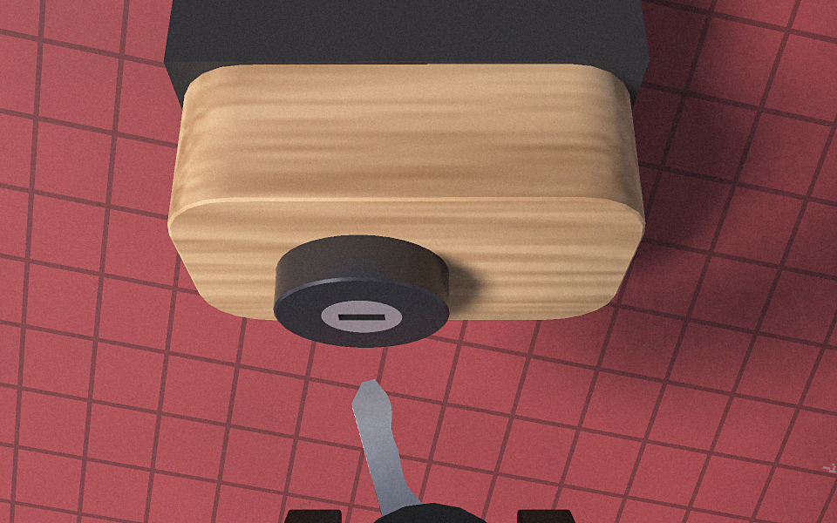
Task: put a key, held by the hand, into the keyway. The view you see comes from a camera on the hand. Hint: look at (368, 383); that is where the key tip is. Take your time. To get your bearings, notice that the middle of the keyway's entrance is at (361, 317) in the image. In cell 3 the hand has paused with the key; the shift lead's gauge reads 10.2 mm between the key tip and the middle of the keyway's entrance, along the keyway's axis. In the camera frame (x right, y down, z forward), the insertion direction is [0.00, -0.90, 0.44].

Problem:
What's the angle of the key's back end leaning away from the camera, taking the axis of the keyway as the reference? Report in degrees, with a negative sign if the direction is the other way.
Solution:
-9

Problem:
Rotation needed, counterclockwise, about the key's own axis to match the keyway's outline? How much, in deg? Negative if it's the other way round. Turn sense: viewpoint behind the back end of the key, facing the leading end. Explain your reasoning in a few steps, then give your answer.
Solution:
Across its leading end, its midline runs from (362, 385) to (375, 382)
Matched to the keyway, that would run from (362, 385) to (375, 382)
So it's rolled about 0°
So: 0

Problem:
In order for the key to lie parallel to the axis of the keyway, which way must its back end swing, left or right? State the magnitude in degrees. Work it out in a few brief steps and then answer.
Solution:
Leading end at (368, 383)
20 mm back along its center line: (403, 503)
If it were straight, that would be at (365, 514)
The difference has a component of 36.9 px right
At about 6.92 px/mm, that's 36.9 / 6.92 = 5.3 mm
Its back end leans asin(5.3 / 20) = 15° that way, so its leading end points left
So: Left, 15°

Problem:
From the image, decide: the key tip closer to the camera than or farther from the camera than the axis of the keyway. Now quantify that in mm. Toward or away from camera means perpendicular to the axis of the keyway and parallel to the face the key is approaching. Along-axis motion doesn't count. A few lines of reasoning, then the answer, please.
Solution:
Leading end at (368, 383), keyway at (361, 317)
Gap along the axis ≈ 10.2 mm
Pushed straight in, it lands at (370, 322)
Its miss has a component of 5.6 px farther from the camera
Scale that way ≈ 2.44 px/mm
Offset = 5.6 / 2.44 = 2.3 mm
So: Farther, 2.3 mm
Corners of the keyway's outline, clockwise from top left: (337, 313), (384, 313), (385, 320), (339, 320)
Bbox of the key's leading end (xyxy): [362, 379, 375, 388]
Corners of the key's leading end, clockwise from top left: (362, 382), (374, 379), (375, 384), (362, 388)
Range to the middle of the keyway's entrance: 14.8 cm
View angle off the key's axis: 63°
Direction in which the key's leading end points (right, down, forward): [-0.27, -0.79, 0.55]
